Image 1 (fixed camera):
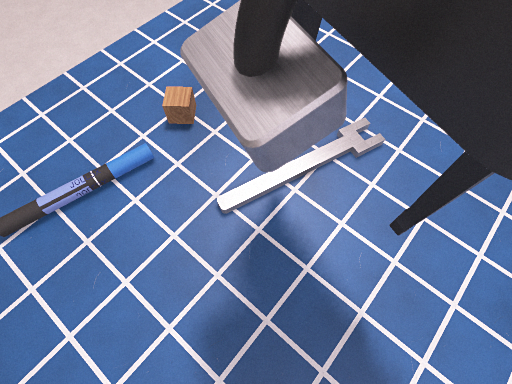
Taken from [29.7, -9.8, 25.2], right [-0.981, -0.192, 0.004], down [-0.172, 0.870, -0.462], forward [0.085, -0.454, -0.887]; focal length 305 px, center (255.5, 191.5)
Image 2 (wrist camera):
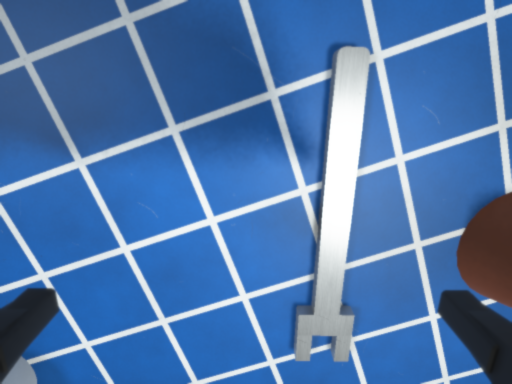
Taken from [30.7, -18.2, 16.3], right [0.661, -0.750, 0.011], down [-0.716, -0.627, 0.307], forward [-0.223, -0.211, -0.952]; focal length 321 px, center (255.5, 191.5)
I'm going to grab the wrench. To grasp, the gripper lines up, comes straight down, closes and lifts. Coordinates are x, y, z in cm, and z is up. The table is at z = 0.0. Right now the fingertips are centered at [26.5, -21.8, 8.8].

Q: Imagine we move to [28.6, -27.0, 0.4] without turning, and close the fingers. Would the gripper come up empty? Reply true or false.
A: false
